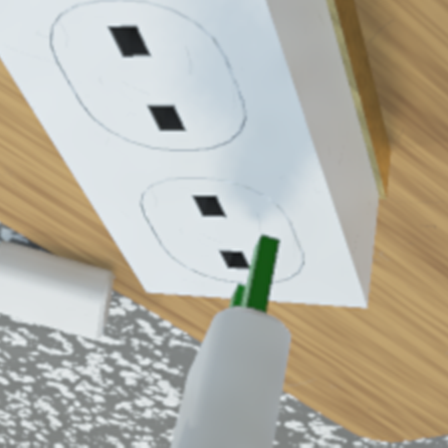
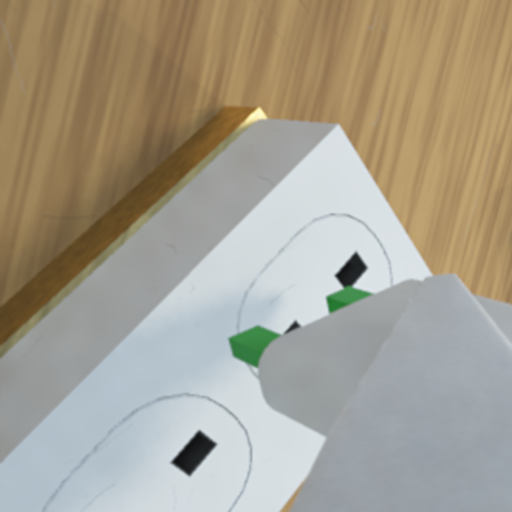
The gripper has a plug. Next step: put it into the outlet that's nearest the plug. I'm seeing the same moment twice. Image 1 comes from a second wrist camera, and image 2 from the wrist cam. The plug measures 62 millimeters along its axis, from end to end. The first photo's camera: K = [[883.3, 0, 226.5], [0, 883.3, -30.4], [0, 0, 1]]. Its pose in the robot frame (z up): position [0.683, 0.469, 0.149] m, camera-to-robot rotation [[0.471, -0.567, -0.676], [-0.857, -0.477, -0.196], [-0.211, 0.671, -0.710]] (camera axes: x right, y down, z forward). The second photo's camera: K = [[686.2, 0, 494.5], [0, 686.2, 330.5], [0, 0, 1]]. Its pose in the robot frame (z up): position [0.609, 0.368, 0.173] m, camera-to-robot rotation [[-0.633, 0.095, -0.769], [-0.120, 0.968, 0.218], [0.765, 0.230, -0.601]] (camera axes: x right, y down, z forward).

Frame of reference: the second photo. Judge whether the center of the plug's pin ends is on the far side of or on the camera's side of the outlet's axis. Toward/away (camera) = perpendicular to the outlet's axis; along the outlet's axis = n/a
camera's side
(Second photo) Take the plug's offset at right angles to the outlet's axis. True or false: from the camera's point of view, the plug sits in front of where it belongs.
True
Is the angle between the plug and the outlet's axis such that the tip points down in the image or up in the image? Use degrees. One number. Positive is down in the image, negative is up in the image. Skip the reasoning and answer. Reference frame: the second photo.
0
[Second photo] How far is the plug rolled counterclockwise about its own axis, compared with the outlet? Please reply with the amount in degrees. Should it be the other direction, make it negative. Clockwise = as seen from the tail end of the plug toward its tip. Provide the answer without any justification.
-27
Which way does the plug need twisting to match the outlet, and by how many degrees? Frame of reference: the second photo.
Counterclockwise, 27°
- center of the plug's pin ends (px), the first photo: (255, 267)
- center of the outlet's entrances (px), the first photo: (222, 234)
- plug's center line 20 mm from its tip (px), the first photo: (234, 365)
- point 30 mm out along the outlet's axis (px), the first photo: (190, 364)
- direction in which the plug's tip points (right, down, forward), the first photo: [0.21, -0.67, 0.71]
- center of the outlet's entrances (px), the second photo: (322, 305)
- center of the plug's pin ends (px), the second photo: (293, 318)
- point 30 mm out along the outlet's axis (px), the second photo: (412, 336)
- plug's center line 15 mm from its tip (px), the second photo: (341, 336)
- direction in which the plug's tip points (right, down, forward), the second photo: [-0.77, -0.23, 0.60]
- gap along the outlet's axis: 14.2 mm
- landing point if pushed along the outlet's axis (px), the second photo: (253, 303)
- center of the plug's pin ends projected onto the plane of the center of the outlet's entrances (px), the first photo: (267, 207)
